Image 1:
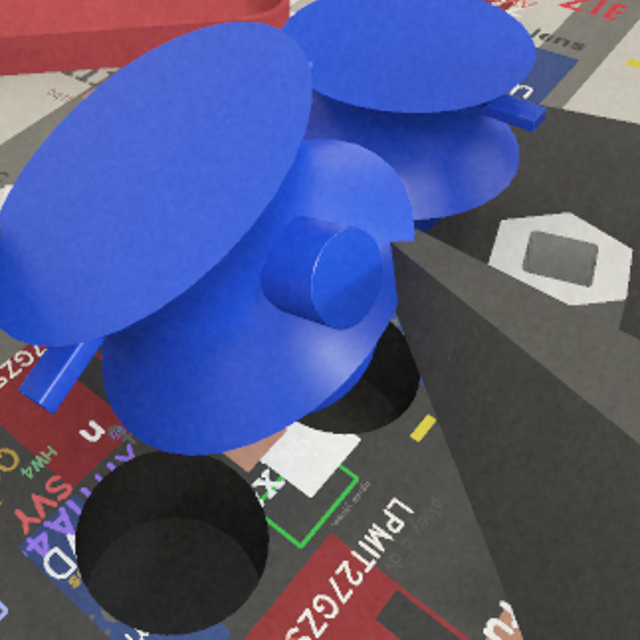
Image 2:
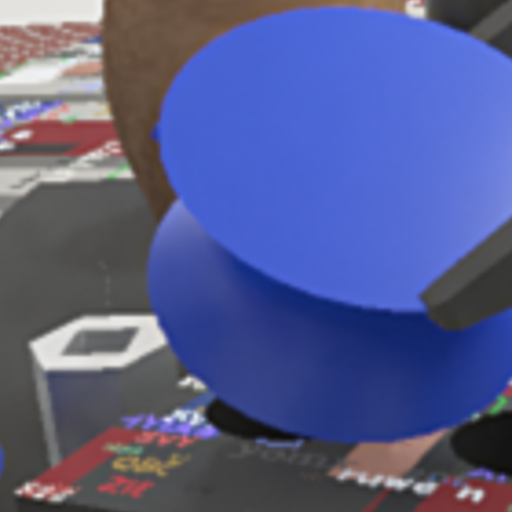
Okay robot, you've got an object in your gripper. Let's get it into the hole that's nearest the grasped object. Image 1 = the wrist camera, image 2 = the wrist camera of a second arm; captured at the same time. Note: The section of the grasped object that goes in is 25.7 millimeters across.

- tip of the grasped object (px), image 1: [312, 348]
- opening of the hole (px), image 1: [336, 362]
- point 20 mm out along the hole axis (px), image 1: [346, 285]
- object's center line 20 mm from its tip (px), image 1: [247, 281]
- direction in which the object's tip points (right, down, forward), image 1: [0.57, 0.65, 0.50]
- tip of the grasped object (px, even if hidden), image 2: [324, 363]
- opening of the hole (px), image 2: [292, 407]
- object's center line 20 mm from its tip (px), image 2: [344, 282]
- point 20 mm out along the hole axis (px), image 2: [287, 291]
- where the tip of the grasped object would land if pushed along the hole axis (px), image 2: [326, 415]
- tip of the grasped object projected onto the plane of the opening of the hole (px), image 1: [308, 382]
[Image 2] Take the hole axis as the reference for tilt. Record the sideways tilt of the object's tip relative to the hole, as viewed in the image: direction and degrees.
Left, 9°
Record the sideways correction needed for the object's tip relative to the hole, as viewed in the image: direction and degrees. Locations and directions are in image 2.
Right, 9°
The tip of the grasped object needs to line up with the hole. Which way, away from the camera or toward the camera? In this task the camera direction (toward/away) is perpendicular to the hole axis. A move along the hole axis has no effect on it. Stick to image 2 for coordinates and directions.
away
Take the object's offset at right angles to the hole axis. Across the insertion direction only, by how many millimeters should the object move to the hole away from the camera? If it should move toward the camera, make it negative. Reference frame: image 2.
+4.0 mm
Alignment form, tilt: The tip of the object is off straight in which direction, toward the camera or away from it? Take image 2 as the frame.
The tip is off straight by 34° away from the camera.
